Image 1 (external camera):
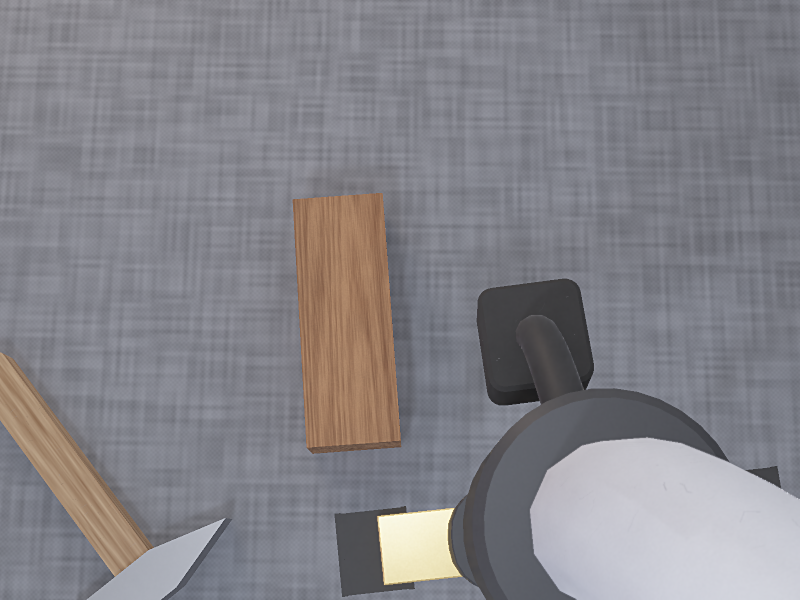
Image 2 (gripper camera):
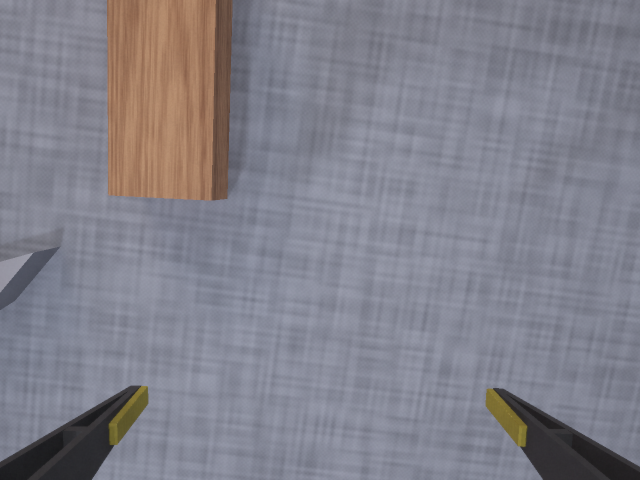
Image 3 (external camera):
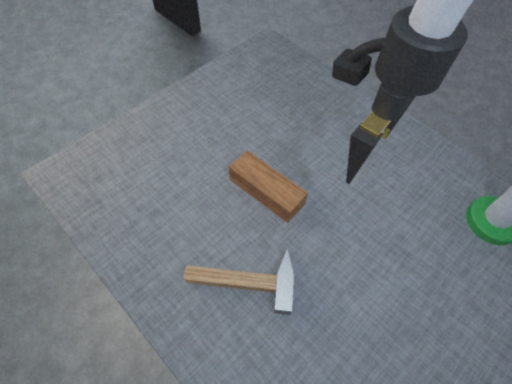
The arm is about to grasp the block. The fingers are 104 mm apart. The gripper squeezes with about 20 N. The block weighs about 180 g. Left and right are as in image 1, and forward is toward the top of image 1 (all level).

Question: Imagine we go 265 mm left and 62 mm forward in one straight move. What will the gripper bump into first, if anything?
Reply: Nothing
